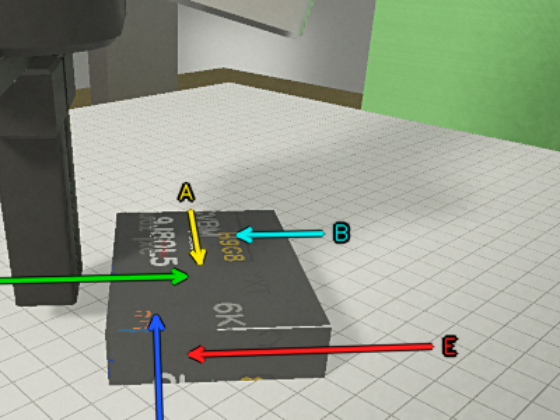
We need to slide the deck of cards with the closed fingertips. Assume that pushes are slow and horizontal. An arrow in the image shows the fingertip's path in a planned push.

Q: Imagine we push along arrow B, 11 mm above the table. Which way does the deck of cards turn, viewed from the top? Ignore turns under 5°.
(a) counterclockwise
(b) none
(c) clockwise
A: a
